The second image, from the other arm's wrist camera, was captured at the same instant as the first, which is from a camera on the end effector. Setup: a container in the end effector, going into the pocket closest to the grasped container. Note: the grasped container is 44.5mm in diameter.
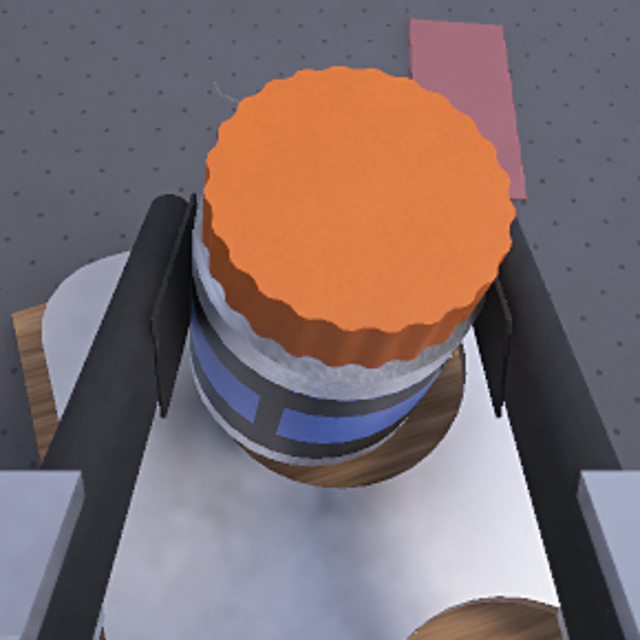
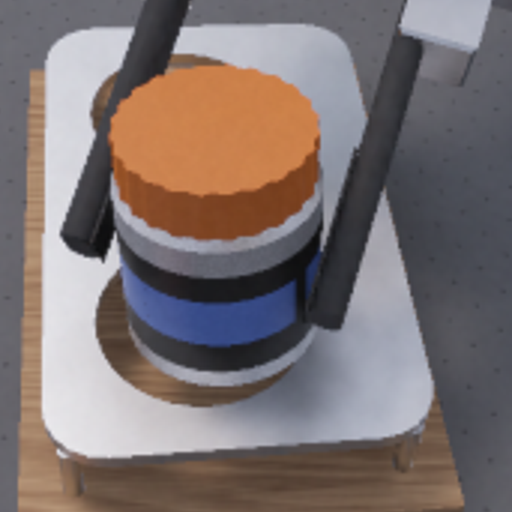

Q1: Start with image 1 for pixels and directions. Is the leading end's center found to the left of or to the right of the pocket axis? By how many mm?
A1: 5.5 mm left
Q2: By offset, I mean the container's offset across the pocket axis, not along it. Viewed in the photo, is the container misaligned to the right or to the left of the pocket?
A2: Left
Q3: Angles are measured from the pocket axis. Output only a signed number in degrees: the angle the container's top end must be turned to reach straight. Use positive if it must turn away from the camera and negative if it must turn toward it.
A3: 3
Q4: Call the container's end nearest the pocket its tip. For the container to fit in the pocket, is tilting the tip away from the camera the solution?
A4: No
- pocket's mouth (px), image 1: (336, 354)
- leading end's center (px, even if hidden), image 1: (308, 347)
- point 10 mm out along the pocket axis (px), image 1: (340, 330)
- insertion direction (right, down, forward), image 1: [-0.07, 0.63, 0.77]
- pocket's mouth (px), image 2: (201, 317)
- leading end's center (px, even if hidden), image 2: (224, 317)
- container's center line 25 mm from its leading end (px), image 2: (220, 240)
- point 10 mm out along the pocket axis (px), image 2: (202, 290)
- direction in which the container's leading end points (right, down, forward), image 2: [0.00, 0.73, 0.69]
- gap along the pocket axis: 2.3 mm
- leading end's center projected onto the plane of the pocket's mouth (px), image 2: (224, 323)
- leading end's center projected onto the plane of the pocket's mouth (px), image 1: (307, 353)
